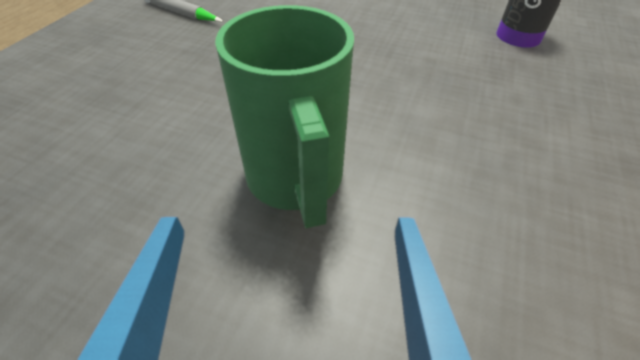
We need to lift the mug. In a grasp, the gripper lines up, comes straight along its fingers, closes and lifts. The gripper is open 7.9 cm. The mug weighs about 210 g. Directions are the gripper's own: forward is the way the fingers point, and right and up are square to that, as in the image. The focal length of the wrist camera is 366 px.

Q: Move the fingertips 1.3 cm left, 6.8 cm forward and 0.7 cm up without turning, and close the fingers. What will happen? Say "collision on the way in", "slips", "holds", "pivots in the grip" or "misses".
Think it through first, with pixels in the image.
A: Open fingertips: [184, 95] and [351, 96]
Their height above the table: 8.6 cm
Way in: clear.
The fingers overlap it by 3.1 cm from their tips.
Width at the pads: 1.1 cm
Once gripped, the pads press on it head-on.
Weight: about 210 g
Center of mass: [293, 129]
The pads can hold that.
Answer: holds

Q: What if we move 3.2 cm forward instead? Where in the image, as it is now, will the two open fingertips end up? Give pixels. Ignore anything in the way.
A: [200, 161] and [386, 161]

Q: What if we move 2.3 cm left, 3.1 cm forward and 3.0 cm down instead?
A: [167, 203] and [330, 204]
